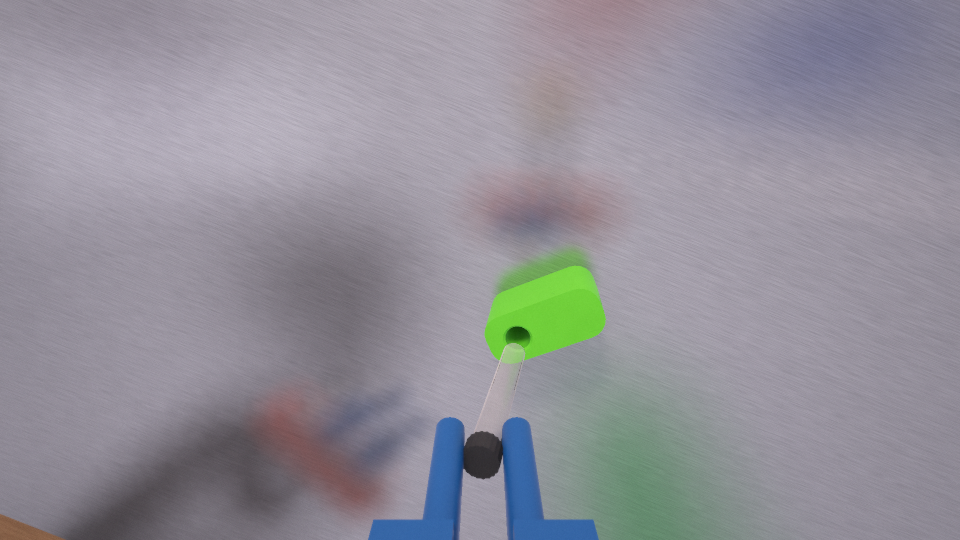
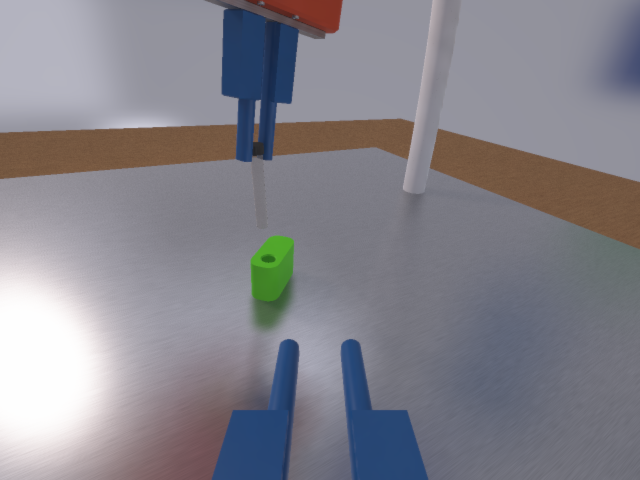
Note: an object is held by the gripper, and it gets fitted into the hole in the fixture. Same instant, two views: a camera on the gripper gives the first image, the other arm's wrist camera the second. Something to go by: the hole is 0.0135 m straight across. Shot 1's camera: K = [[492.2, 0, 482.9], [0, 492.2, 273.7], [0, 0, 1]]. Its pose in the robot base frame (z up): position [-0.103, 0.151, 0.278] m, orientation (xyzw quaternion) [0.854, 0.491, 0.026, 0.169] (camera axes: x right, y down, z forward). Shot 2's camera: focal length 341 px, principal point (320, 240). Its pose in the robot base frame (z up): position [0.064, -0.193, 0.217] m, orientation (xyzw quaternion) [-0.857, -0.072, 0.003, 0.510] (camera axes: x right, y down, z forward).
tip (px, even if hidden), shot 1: (514, 352)
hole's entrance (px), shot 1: (517, 339)
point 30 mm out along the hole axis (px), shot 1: (514, 366)
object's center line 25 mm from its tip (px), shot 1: (506, 379)
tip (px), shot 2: (262, 226)
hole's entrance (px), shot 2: (268, 258)
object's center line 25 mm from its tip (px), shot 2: (260, 202)
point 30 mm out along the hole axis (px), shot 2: (268, 230)
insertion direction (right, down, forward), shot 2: [-0.07, 0.87, 0.48]
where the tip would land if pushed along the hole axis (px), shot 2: (262, 255)
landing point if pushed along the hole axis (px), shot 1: (518, 324)
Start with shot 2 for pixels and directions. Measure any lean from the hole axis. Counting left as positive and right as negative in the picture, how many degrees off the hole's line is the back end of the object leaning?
3°
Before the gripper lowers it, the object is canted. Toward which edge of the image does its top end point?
Left
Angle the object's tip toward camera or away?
toward
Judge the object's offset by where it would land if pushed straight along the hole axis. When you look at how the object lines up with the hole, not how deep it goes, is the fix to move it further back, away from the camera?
No
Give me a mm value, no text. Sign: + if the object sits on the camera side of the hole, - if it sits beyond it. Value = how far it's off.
-6.1
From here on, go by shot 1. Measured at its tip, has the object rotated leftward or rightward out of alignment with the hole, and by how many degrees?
Rightward, 5°
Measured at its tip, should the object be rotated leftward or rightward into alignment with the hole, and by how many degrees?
Leftward, 5°
